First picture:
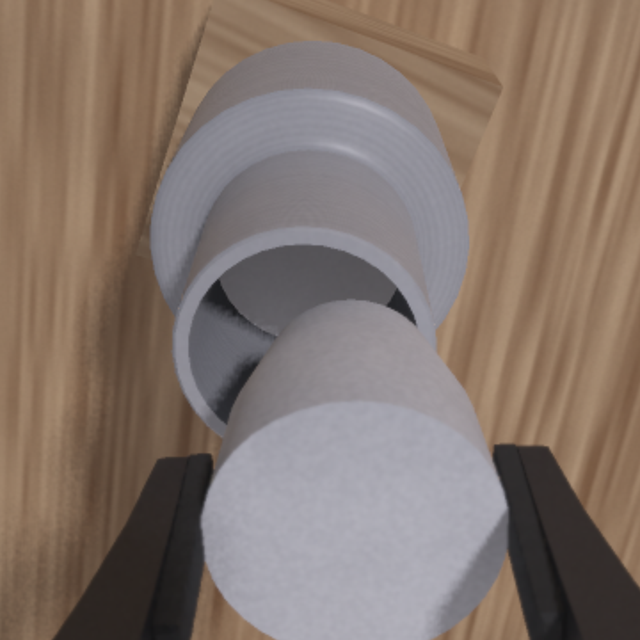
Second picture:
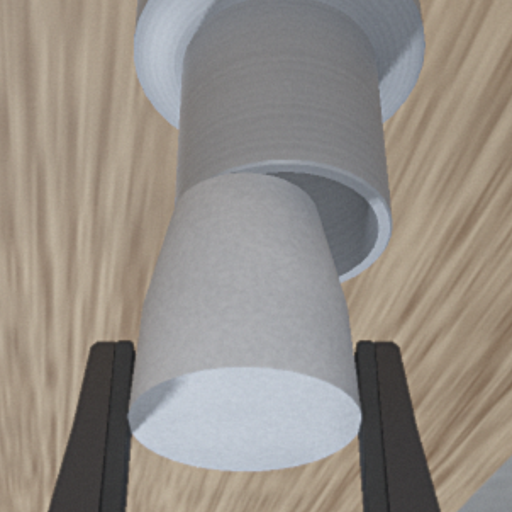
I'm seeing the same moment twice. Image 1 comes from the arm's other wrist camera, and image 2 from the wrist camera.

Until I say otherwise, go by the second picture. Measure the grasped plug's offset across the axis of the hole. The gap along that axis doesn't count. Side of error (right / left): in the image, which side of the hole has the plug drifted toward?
Left
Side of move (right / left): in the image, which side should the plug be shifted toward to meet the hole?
Right
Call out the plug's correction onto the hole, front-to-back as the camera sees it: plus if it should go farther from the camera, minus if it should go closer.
+3.6 mm
